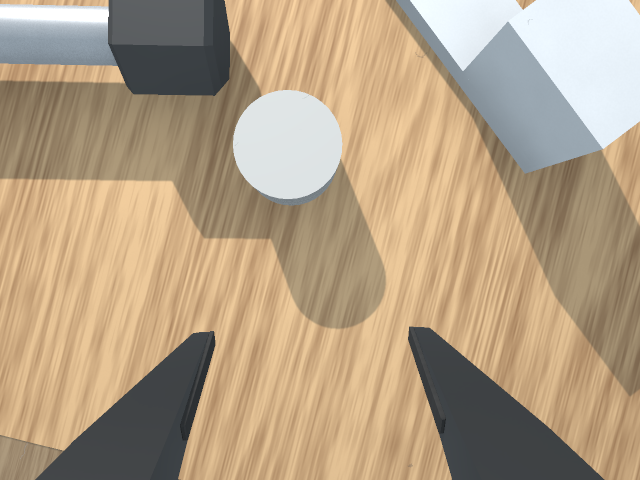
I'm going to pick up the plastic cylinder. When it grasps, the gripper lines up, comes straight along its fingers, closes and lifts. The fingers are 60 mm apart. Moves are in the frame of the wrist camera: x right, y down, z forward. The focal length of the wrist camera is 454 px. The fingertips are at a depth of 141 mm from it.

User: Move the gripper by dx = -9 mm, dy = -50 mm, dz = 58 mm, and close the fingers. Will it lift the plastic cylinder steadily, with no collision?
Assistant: No

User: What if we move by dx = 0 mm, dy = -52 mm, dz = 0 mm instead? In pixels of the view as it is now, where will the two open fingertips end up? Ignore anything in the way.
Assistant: [215, 168] and [408, 165]

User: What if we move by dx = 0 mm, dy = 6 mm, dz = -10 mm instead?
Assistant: [205, 364] and [413, 359]

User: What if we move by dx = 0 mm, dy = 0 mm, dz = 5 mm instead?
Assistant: [219, 333] and [405, 329]

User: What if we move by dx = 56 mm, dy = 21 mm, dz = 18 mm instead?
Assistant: [386, 385] and [556, 381]
